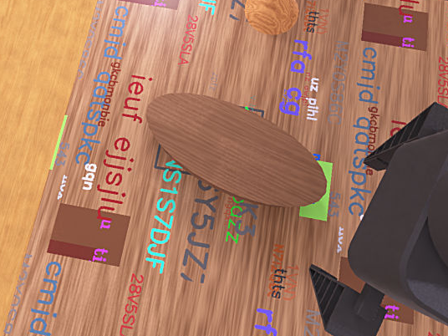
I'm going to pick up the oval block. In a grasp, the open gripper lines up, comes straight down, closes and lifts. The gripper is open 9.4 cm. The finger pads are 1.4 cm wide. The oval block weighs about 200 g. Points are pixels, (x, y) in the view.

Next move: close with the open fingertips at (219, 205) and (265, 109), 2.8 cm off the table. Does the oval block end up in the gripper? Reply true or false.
true
